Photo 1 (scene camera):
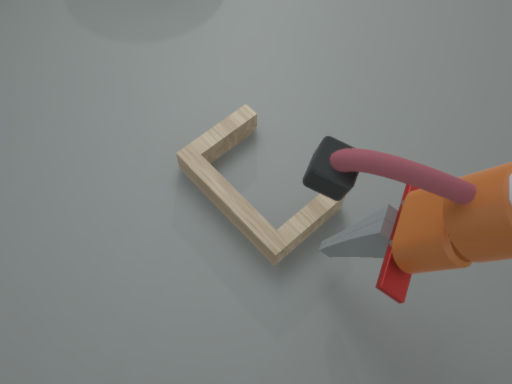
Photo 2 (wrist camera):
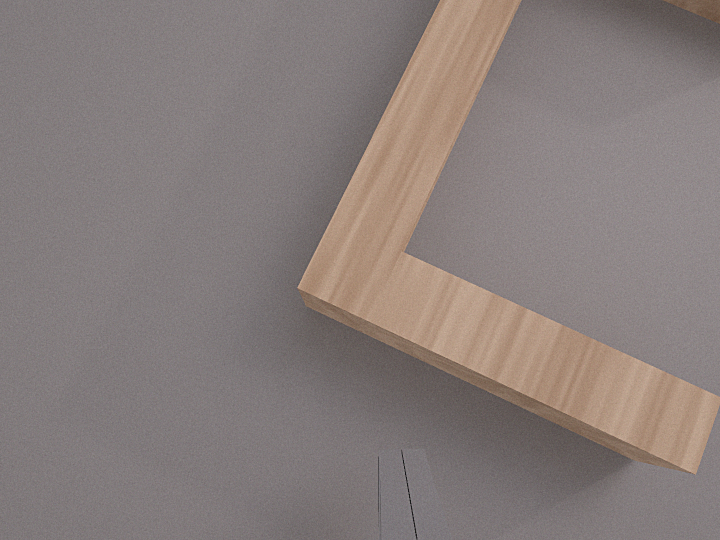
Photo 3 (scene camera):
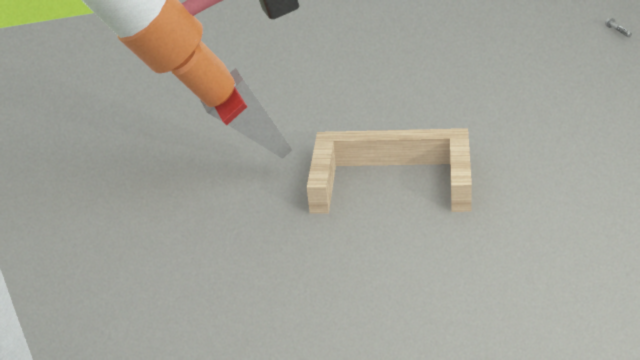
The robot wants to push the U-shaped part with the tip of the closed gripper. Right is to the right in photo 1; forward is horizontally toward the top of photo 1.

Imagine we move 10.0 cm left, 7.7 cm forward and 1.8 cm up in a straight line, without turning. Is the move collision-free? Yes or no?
Yes
